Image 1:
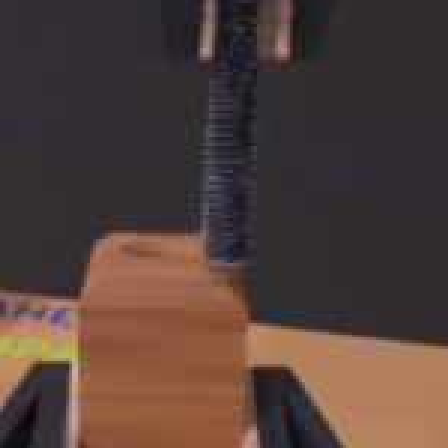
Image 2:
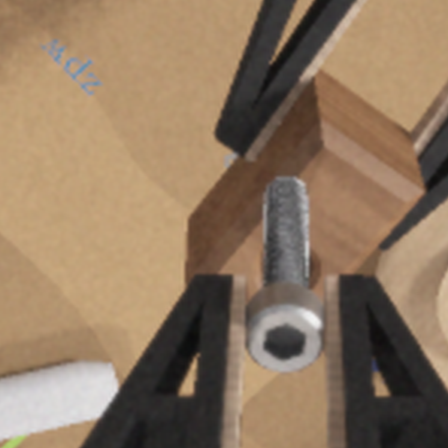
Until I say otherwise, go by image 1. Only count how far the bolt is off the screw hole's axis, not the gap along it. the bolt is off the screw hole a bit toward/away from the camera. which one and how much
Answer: toward, 10 mm
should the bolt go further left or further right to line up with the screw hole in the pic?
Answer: further left
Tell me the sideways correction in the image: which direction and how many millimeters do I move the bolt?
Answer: Left, 8 mm
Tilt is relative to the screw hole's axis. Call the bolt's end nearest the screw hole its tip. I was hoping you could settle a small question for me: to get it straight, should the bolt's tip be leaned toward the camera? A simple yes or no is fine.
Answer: No
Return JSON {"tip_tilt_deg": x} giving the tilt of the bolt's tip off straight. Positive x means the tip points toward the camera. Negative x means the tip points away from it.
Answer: {"tip_tilt_deg": 2}
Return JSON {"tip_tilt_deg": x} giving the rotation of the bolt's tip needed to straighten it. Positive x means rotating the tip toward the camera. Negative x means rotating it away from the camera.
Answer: {"tip_tilt_deg": -2}
